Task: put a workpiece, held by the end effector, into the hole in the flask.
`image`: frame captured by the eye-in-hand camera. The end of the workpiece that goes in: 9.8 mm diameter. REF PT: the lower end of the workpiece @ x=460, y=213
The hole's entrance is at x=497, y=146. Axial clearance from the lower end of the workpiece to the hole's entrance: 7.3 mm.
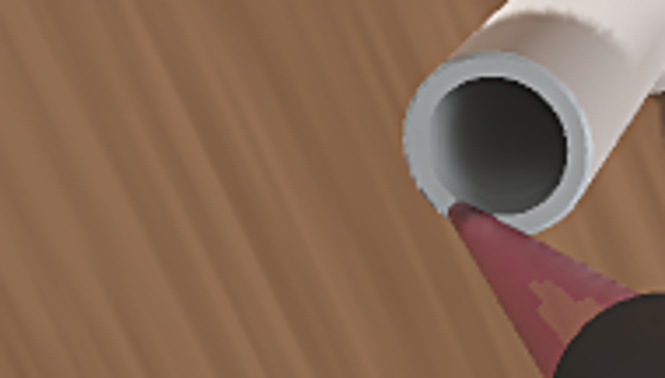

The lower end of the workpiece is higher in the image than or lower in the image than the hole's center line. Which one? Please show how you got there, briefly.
Tip at x=460, y=213, hole at x=497, y=146
Gap along the axis ≈ 7.3 mm
Pushed straight in, it lands at x=480, y=189
Its miss has a component of 42.9 px down in the image
Scale that way ≈ 12.48 px/mm
Offset = 42.9 / 12.48 = 3.4 mm
So: lower

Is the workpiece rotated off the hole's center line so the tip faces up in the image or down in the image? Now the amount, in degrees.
2 degrees down

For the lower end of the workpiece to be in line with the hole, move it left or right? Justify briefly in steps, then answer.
Tip at x=460, y=213, hole at x=497, y=146
Gap along the axis ≈ 7.3 mm
Pushed straight in, it lands at x=480, y=189
Its miss has a component of 20.6 px left
Scale that way ≈ 12.63 px/mm
Offset = 20.6 / 12.63 = 1.6 mm
So: right

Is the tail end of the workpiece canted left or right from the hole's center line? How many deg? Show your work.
Tip at x=460, y=213
30 mm back along its center line: x=557, y=305
If it were straight, that would be at x=364, y=332
The difference has a component of 186.5 px right
At about 15.25 px/mm, that's 186.5 / 15.25 = 12.2 mm
Its tail end leans asin(12.2 / 30) = 24° that way, so its tip points left
So: 24 degrees right

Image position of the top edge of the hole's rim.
x=491, y=76

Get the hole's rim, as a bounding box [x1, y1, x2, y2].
[426, 76, 567, 215]

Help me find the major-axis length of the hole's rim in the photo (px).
146

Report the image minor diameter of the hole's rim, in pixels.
133
